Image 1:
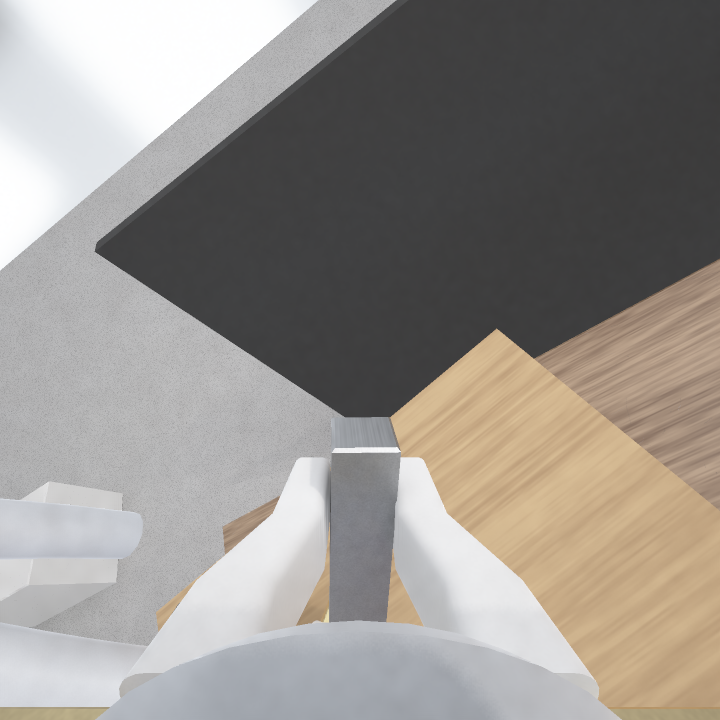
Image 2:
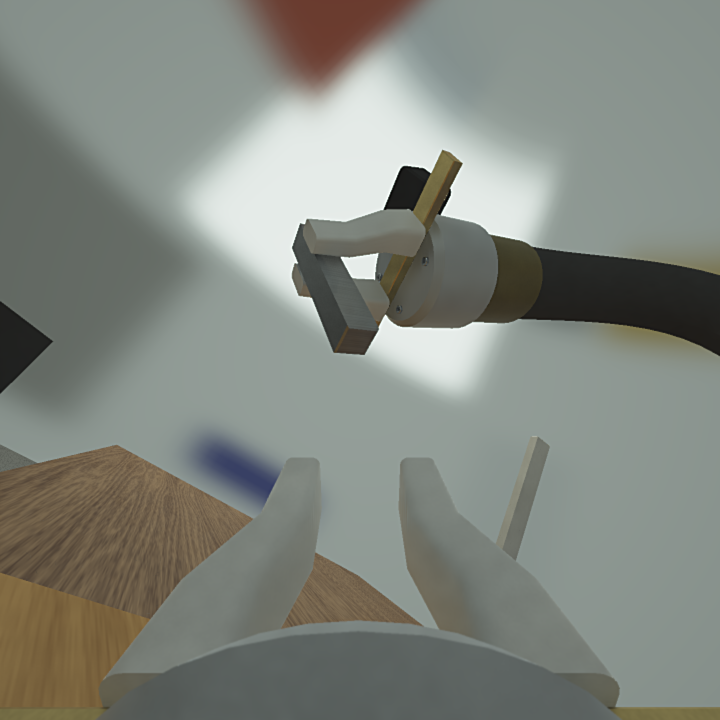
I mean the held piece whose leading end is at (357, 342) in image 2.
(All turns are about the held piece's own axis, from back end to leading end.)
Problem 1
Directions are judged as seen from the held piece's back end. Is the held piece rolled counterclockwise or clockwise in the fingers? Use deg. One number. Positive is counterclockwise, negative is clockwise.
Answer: +5
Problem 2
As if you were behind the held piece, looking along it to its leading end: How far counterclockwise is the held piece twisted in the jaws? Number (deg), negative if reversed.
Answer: +5
